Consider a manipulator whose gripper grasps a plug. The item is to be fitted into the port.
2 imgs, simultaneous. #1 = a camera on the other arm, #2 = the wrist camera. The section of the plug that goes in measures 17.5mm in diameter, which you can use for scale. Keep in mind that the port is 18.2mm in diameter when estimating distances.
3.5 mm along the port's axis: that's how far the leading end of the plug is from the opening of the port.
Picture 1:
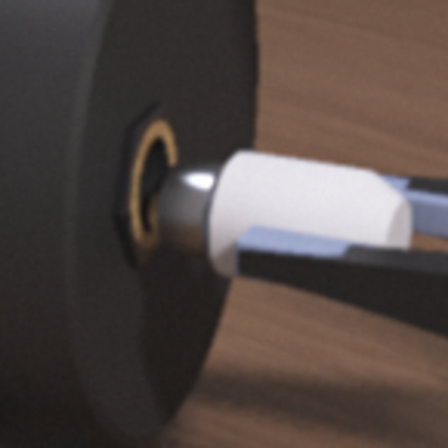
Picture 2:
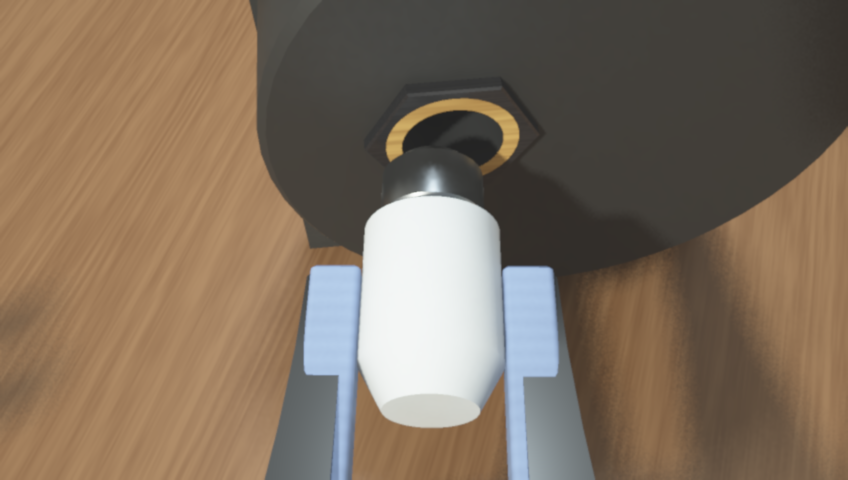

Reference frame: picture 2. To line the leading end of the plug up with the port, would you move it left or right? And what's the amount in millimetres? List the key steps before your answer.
Tip at (432, 167), port at (452, 143)
Gap along the axis ≈ 3.5 mm
Pushed straight in, it lands at (430, 151)
Its miss has a component of 23.1 px left
Scale that way ≈ 5.63 px/mm
Offset = 23.1 / 5.63 = 4.1 mm
Answer: Right, 4.1 mm

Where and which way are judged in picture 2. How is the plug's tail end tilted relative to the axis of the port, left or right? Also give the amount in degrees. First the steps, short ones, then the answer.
Tip at (432, 167)
30 mm back along its center line: (431, 321)
If it were straight, that would be at (453, 320)
The difference has a component of 21.9 px left
At about 6.38 px/mm, that's 21.9 / 6.38 = 3.4 mm
Its tail end leans asin(3.4 / 30) = 7° that way, so its tip points right
Answer: Left, 7°

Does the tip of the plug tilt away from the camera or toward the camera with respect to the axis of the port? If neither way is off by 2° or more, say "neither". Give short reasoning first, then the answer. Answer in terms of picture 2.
Tip at (432, 167)
30 mm back along its center line: (431, 321)
If it were straight, that would be at (453, 320)
The difference has a component of 1.1 px toward the camera
At about 2.78 px/mm, that's 1.1 / 2.78 = 0.4 mm
Its tail end leans asin(0.4 / 30) = 1° that way, so its tip points away from the camera
Answer: neither

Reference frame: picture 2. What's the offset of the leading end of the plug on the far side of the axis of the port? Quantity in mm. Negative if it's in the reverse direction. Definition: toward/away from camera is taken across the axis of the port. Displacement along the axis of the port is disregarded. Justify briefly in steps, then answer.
Picture 2: tip at (432, 167), port at (452, 143)
Picture 1: tip at (164, 202), port at (153, 184)
Let g be the gap along the axis, d the offset away from picture 2's camera, and s the offset to the right in picture 2
s ≈ -4.1 mm
In picture 2 it looks 3.5 mm out along the axis: 0.79 g + 0.61 d + 0.01 s = 3.5
In picture 1 it looks 3.1 mm across the axis (down is positive): 0.88 d - 0.47 s = 3.1
Solving: g = 3.5 mm, d = 1.3 mm
Answer: 1.3
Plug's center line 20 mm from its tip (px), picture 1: (266, 219)
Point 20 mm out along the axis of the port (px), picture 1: (258, 195)
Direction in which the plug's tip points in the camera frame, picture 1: [-0.96, -0.21, 0.20]
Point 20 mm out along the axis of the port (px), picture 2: (467, 239)
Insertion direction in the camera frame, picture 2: [-0.10, -0.85, 0.52]
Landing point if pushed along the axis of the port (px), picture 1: (146, 200)

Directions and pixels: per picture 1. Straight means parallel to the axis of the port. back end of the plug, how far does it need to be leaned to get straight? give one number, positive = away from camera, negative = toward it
+6°

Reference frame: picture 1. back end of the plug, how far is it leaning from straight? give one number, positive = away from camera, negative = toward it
-6°
